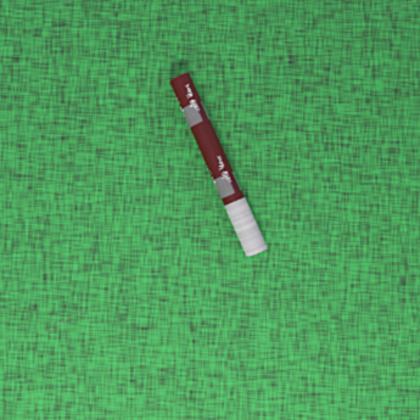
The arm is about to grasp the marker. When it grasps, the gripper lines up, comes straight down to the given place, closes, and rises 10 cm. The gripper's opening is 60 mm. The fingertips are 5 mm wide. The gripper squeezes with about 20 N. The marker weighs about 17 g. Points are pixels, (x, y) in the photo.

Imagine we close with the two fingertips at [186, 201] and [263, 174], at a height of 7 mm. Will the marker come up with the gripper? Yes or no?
Yes
